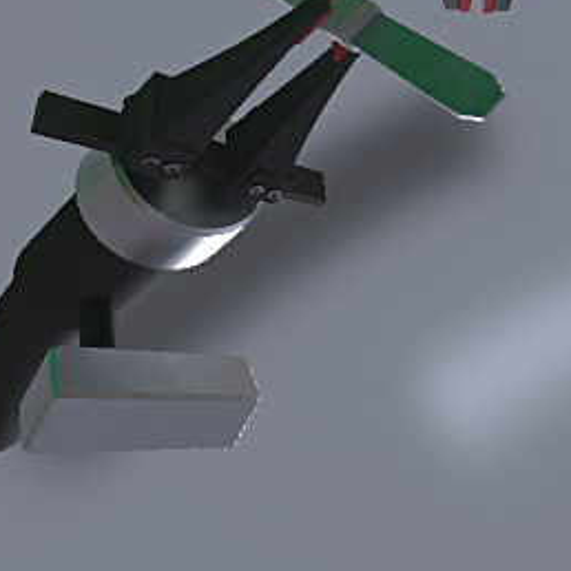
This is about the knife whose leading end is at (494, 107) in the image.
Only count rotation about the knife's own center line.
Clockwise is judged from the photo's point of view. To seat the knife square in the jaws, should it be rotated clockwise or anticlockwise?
anticlockwise

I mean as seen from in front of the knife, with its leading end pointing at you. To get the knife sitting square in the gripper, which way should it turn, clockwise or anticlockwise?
anticlockwise

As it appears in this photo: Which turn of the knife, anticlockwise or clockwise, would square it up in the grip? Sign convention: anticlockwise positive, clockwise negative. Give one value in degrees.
18

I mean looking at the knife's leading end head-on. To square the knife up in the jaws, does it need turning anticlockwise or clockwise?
anticlockwise
